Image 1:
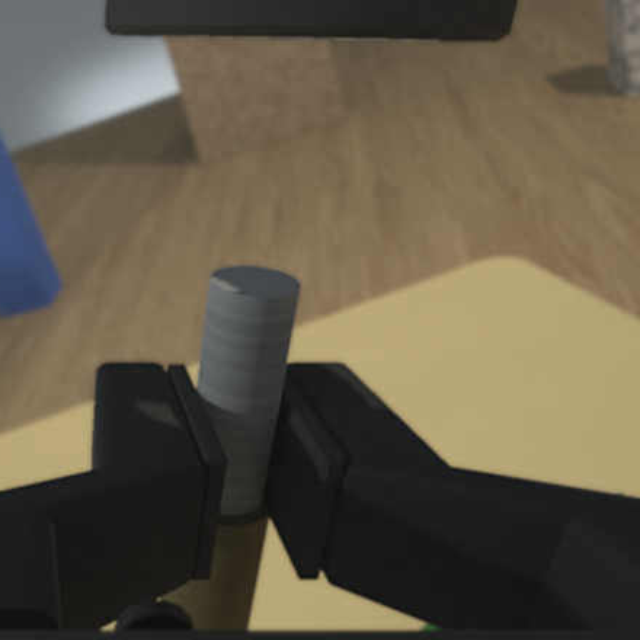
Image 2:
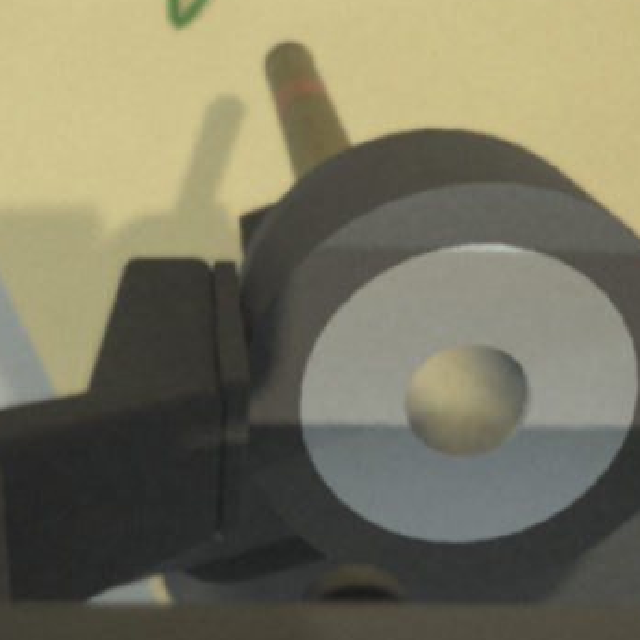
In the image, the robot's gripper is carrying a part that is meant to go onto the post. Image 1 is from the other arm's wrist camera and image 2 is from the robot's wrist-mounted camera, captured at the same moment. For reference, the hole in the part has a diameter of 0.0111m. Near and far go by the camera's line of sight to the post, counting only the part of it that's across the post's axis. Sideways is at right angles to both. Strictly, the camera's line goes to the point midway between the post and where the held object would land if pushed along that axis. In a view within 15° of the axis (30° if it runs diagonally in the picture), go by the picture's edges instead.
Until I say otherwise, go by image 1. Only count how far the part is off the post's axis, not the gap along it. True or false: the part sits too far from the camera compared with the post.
True
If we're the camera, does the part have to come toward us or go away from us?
toward us
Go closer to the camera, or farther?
Closer.
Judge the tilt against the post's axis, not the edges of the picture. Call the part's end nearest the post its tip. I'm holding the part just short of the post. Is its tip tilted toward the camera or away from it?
Toward the camera.
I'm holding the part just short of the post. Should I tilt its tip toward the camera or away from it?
Away from the camera.
